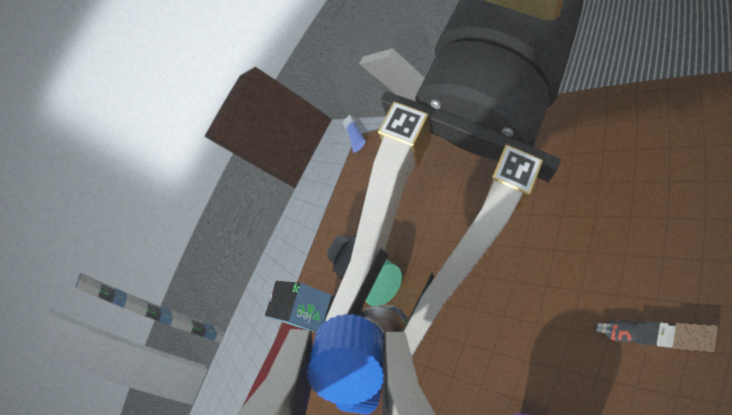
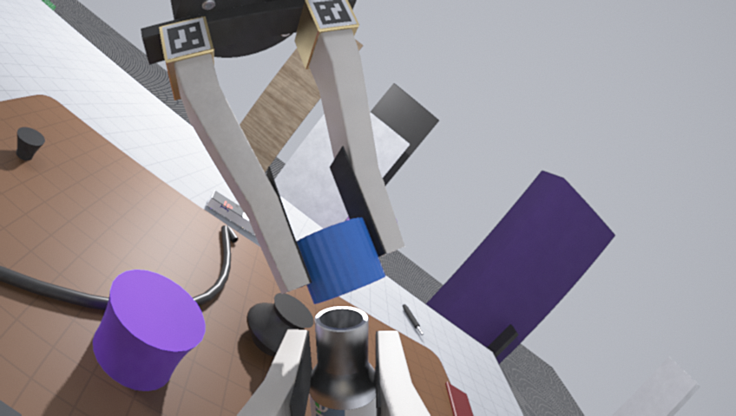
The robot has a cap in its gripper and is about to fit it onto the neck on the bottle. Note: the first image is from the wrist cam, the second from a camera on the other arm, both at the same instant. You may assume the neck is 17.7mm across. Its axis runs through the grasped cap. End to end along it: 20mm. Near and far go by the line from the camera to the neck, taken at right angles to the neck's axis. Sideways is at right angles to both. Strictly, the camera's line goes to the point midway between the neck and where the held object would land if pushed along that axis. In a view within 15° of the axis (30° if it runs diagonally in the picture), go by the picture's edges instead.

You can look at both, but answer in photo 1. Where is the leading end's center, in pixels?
(348, 342)
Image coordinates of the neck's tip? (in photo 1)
(363, 340)
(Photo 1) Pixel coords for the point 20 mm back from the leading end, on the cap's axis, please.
(345, 376)
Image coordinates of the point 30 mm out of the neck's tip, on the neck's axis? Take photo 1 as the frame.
(340, 351)
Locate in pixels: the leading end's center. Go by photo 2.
(349, 290)
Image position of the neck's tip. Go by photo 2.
(341, 317)
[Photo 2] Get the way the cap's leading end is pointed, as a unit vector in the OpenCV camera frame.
[0.37, 0.92, -0.13]
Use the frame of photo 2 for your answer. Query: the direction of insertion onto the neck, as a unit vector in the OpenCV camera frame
[0.00, 0.98, 0.21]
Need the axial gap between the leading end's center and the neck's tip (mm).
9.4 mm
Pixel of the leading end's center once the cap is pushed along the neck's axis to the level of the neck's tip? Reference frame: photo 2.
(350, 316)
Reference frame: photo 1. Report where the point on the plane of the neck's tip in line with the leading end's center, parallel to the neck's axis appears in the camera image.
(355, 339)
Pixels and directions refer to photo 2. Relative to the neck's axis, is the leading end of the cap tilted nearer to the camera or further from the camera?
Nearer
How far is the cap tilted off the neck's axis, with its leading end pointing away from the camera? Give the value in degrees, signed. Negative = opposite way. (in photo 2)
-21
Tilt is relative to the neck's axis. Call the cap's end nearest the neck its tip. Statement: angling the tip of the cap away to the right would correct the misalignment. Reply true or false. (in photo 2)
false
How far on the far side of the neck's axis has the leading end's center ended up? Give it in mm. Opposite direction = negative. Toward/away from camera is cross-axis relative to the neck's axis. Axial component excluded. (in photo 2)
+1.1
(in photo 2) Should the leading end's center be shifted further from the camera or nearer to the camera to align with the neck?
Nearer
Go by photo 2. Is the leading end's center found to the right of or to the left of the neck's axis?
Right
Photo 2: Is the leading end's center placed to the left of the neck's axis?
No
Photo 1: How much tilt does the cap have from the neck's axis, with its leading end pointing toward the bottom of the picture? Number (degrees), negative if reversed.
-29
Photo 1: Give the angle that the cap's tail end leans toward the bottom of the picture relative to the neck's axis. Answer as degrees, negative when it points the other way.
+29
